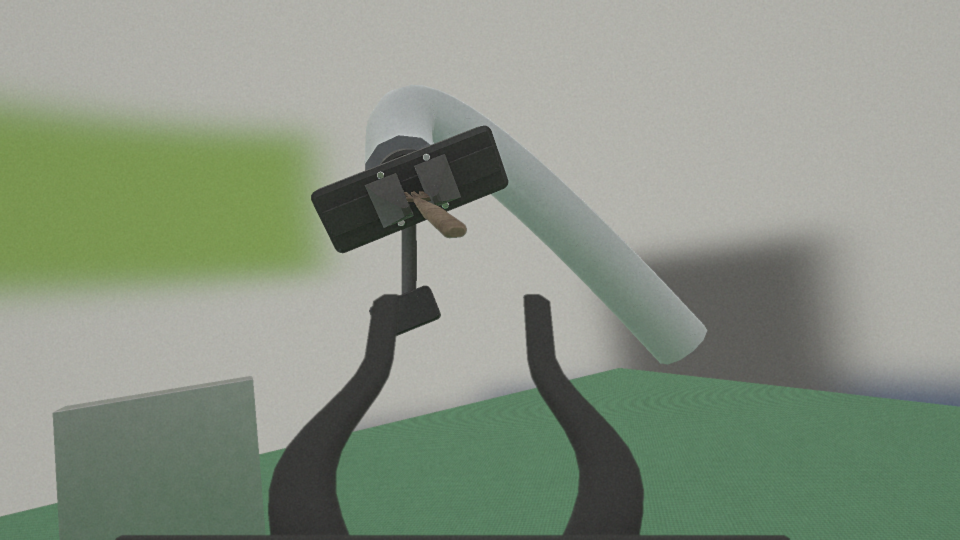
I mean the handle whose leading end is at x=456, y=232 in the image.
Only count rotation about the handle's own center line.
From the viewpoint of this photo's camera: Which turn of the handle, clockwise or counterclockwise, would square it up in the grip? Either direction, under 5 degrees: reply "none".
Counterclockwise
